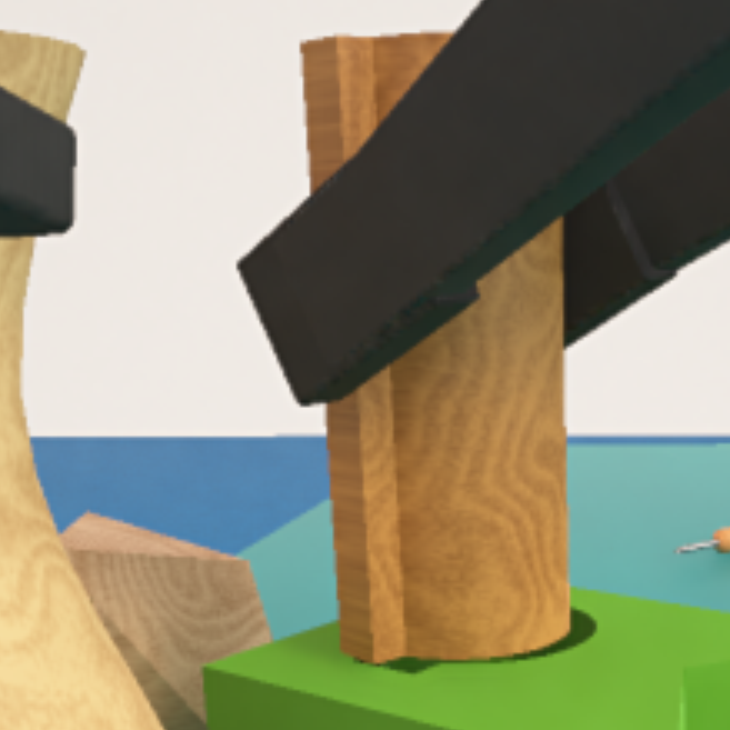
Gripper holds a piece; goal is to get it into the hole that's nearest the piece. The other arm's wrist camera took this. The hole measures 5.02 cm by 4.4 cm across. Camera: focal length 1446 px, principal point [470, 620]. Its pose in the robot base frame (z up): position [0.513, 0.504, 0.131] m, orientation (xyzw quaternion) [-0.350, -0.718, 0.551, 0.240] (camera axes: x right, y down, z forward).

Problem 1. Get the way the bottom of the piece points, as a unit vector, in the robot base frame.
[0.00, 0.00, -1.00]

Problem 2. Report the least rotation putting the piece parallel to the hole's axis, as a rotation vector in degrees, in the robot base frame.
[0, 0, 0]

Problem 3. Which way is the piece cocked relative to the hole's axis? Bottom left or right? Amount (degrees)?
0 deg

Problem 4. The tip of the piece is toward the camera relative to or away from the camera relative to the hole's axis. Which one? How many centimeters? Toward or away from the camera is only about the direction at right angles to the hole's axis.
Can't tell exactly from this view: probably between 1.0 cm toward and 0.0 cm. A closer look or another angle would help.

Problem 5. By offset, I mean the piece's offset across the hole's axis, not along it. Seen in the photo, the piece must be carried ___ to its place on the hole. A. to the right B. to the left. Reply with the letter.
A

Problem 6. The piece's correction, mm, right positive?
3 mm

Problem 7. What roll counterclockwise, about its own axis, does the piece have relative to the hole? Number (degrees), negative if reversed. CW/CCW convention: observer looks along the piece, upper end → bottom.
-10

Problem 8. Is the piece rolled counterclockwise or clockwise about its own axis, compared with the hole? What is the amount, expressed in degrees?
Clockwise, 10 deg
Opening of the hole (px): [481, 628]
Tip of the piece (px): [467, 628]
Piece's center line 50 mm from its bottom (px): [456, 359]
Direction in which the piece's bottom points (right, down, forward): [0.04, 0.96, 0.27]
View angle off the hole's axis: 74 deg
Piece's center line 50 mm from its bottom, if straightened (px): [455, 359]
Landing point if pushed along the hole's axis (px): [467, 636]
